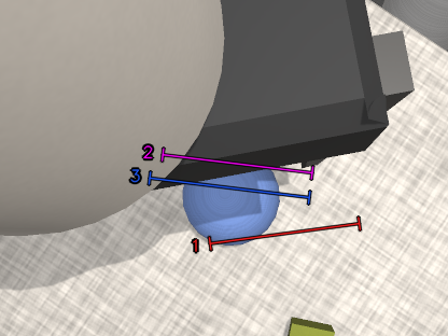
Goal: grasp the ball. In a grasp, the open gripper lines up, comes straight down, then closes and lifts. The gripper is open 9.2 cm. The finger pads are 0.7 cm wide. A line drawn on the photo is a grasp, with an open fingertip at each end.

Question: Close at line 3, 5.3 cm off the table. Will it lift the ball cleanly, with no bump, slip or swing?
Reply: No.
